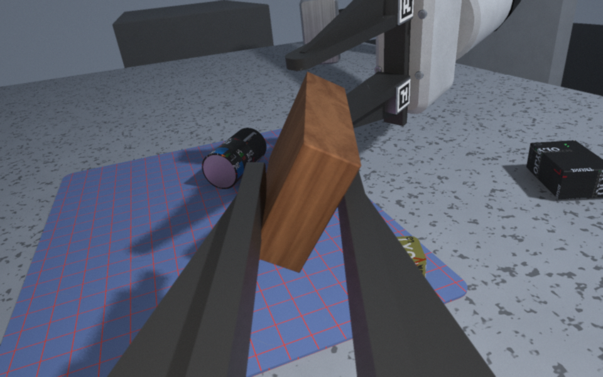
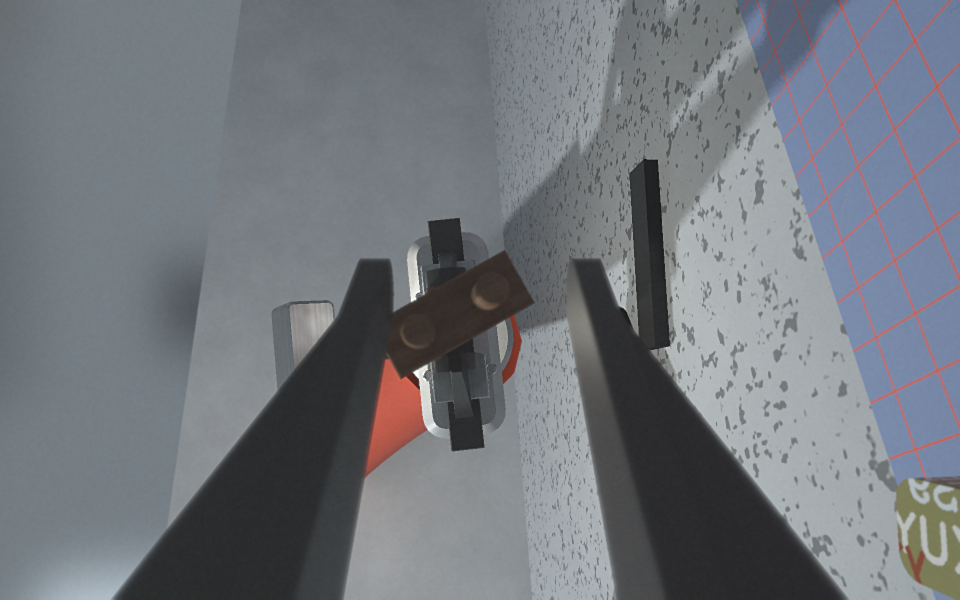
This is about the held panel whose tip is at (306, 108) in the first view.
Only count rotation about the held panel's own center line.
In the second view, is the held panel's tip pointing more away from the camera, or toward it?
toward
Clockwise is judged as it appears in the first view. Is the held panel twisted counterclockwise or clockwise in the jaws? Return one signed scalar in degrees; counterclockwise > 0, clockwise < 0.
-23
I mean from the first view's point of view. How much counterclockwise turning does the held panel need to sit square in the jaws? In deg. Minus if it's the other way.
23
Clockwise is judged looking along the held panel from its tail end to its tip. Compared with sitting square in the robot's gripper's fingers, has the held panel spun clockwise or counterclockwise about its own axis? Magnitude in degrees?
23° clockwise
